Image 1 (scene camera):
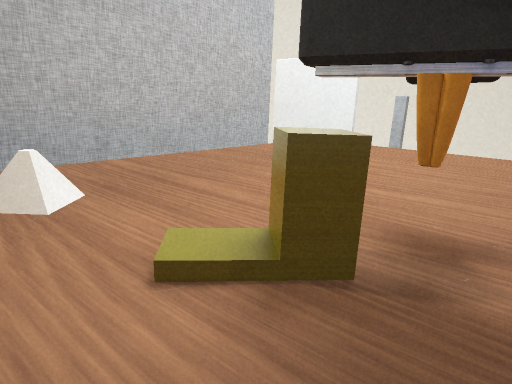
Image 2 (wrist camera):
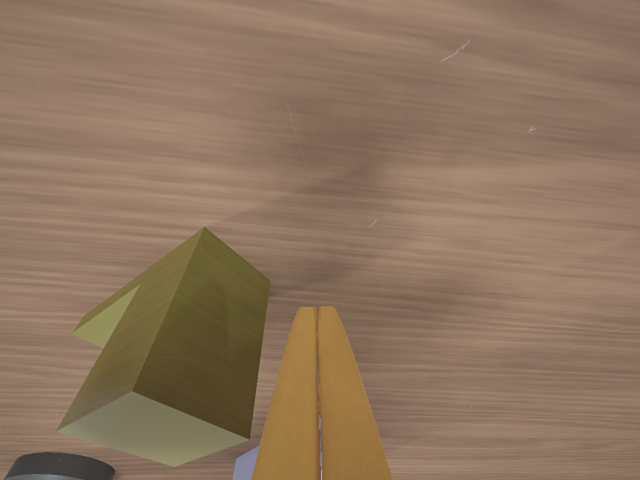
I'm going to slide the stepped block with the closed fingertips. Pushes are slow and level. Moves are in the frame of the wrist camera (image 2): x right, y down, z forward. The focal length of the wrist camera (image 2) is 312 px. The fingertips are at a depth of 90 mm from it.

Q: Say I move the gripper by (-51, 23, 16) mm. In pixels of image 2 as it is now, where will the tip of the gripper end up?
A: (167, 368)

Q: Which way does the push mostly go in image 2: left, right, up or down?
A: left

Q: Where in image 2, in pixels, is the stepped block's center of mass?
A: (180, 333)

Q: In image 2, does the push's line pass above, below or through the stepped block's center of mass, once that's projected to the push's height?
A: Above it

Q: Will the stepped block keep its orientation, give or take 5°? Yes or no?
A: No
